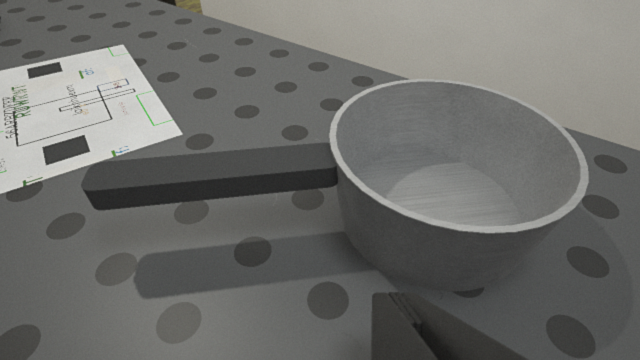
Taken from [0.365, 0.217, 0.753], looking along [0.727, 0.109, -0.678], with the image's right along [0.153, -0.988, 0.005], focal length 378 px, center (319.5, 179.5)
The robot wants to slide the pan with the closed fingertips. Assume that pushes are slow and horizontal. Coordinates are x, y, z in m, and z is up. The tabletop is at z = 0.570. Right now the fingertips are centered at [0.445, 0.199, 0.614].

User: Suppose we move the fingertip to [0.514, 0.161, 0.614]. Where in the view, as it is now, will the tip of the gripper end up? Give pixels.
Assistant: [469, 196]

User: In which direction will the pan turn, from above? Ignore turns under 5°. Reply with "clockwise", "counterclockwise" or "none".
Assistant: counterclockwise
